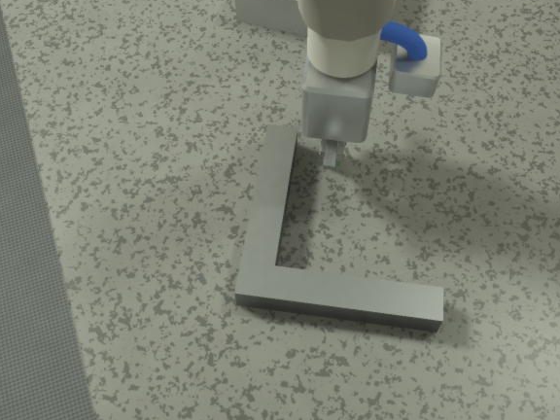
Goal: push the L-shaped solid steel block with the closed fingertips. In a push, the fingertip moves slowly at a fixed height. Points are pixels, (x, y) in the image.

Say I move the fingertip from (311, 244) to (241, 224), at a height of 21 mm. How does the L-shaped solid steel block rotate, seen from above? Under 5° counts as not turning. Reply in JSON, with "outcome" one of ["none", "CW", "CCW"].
{"outcome": "none"}
